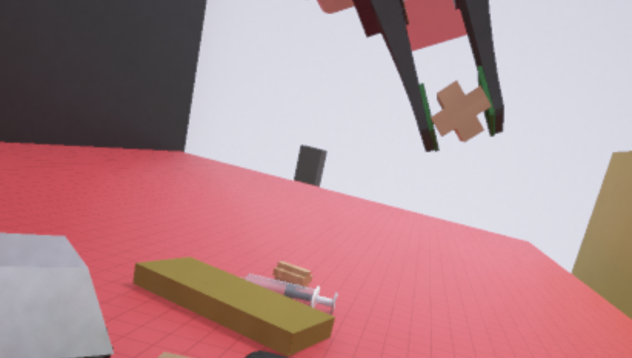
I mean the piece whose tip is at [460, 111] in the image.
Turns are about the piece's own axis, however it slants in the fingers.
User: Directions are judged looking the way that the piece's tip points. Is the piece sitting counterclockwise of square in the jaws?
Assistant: no

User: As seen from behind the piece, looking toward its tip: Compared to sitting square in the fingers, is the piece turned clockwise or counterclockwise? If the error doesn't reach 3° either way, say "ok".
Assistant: clockwise

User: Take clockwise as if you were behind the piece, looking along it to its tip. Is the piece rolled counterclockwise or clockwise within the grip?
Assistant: clockwise
